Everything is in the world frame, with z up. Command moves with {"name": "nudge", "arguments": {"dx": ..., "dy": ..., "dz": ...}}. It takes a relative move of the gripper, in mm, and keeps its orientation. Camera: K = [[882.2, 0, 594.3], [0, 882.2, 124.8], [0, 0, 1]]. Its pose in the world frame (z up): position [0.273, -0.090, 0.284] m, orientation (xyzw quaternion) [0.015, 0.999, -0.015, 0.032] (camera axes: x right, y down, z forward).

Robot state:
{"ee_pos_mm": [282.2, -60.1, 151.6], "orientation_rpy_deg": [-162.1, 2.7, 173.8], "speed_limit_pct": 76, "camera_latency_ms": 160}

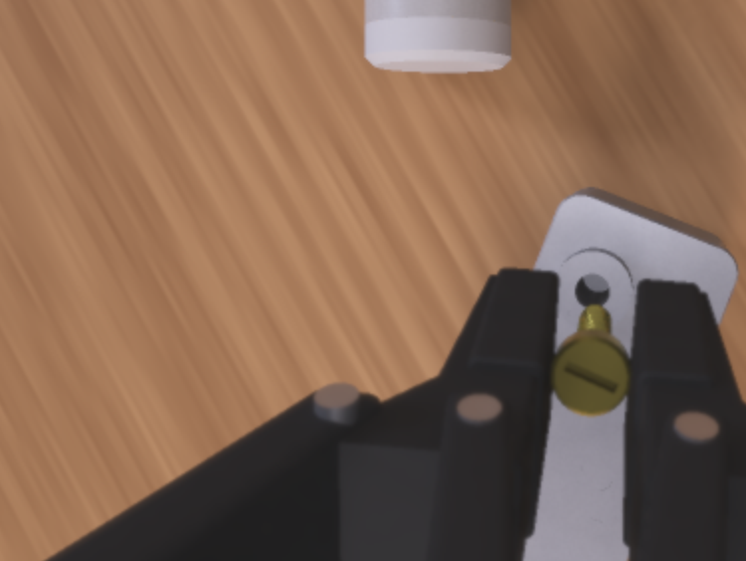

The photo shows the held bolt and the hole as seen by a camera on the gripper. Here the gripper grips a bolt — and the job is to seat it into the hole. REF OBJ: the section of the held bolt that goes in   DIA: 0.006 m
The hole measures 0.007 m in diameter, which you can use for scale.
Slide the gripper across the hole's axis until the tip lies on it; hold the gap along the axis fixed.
{"name": "nudge", "arguments": {"dx": 1.5, "dy": -2.7, "dz": 0.0}}
